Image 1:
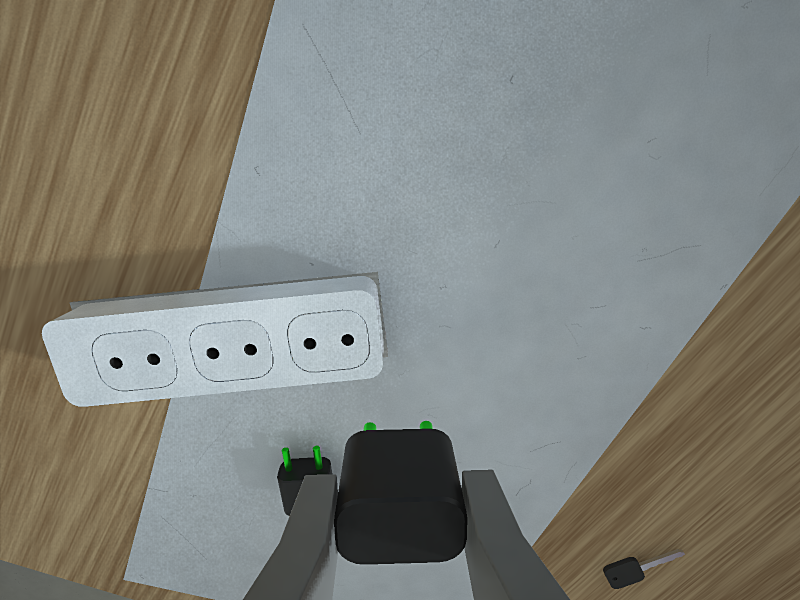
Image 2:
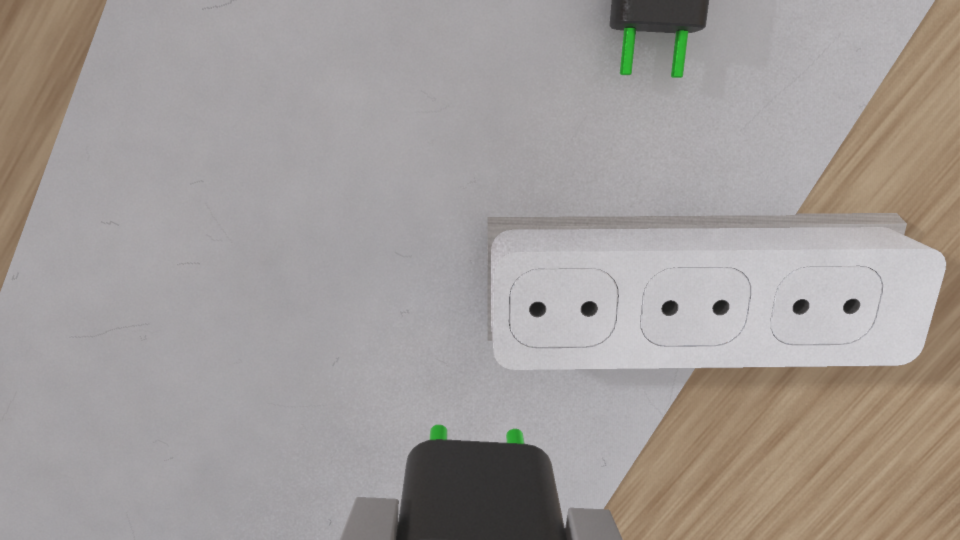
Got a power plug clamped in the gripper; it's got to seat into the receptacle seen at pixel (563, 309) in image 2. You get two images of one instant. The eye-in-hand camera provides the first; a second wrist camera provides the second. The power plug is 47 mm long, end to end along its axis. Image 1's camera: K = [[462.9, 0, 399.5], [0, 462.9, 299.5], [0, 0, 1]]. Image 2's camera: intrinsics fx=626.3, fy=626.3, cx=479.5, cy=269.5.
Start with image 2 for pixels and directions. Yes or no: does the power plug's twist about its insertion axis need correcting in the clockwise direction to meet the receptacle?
No
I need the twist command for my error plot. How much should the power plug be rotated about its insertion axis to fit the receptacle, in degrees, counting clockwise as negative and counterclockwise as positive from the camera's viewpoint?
5°
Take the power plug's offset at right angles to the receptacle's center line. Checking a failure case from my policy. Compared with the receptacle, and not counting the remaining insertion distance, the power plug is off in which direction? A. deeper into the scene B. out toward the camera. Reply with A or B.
B
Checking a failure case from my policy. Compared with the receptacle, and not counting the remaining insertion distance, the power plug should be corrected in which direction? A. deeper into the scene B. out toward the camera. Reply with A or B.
A
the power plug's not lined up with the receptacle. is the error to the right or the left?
to the left
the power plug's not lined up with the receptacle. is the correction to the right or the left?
to the right
